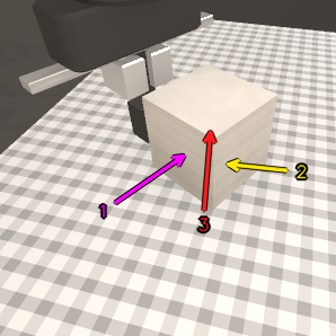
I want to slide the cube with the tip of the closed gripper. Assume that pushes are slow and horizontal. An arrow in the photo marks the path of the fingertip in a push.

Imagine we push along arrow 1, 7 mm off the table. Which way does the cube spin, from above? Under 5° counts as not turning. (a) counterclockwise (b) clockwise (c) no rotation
b
